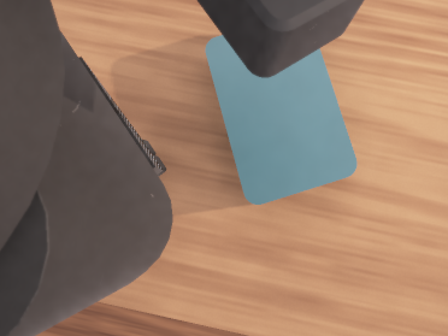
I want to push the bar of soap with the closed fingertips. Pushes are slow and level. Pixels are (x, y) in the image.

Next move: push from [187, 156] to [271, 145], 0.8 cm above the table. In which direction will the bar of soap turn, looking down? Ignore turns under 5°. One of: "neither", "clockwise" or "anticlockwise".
anticlockwise
